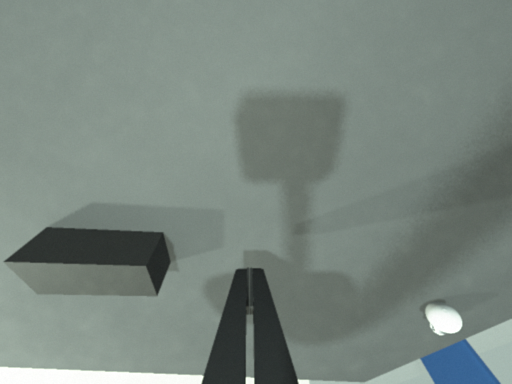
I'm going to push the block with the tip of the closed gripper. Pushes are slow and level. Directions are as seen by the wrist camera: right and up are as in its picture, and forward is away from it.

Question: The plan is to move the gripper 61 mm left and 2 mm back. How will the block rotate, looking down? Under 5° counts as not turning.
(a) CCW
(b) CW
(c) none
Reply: c
